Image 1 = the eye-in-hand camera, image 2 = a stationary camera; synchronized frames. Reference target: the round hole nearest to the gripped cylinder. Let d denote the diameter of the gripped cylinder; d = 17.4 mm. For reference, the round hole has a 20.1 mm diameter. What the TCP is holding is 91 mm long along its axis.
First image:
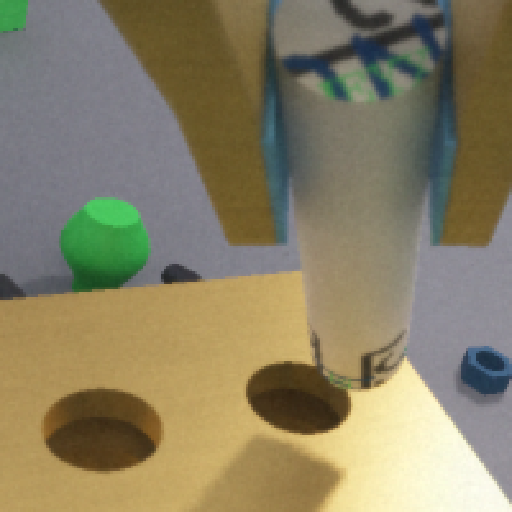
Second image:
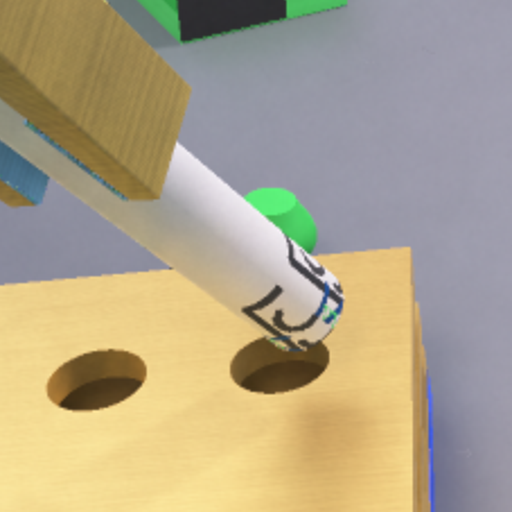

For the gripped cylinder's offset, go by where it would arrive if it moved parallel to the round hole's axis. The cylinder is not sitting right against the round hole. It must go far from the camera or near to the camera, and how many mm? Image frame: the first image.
Near to the camera, by 1.2 mm.

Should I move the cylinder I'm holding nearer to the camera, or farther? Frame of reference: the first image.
I should move it nearer.

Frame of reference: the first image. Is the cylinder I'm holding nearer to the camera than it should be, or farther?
It's farther than it should be.

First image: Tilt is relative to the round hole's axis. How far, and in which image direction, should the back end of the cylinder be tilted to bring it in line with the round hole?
6° to the right

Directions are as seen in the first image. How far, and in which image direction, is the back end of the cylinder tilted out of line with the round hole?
6° to the left

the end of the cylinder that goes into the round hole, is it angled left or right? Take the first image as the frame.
right

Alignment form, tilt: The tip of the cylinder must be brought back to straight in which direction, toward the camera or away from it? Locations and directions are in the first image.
The tip must be brought back 33° toward the camera.

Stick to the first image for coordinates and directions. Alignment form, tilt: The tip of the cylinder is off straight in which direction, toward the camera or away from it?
The tip is off straight by 33° away from the camera.

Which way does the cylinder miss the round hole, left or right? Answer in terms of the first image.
right
